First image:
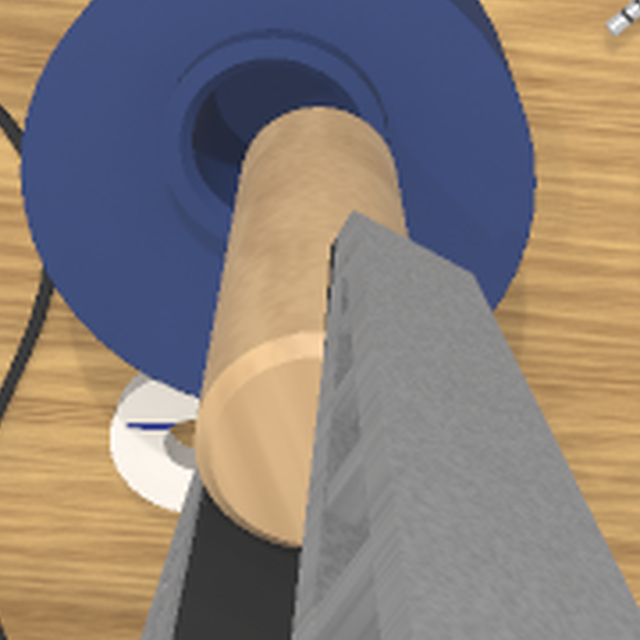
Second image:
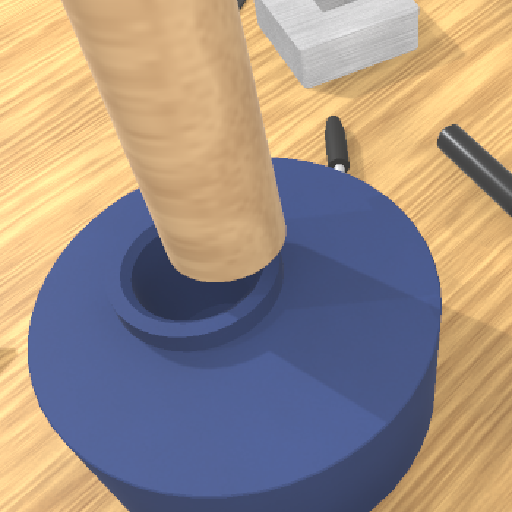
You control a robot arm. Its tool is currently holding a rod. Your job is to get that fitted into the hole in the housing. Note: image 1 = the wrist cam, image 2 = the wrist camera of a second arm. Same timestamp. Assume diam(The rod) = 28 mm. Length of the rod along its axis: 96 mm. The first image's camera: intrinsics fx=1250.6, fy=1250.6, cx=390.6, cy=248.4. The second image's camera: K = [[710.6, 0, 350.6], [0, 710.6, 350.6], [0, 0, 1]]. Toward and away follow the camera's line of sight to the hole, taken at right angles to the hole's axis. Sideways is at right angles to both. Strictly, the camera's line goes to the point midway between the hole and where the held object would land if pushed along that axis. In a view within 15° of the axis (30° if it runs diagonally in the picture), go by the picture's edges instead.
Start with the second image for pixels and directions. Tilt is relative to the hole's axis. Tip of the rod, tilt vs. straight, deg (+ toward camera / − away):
4°
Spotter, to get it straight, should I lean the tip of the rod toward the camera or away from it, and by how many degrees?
Away from the camera, 4°
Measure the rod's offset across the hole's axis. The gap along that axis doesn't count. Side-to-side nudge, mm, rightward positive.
-9 mm
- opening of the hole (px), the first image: (274, 149)
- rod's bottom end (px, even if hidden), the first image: (319, 179)
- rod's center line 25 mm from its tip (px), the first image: (319, 227)
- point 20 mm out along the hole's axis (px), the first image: (266, 191)
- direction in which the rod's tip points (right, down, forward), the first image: [-0.05, -0.37, 0.93]
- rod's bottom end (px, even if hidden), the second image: (228, 243)
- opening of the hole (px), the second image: (192, 263)
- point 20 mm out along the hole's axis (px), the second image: (169, 203)
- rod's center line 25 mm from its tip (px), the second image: (201, 157)
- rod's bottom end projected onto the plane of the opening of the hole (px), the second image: (230, 250)
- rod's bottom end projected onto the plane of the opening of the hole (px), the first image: (319, 173)
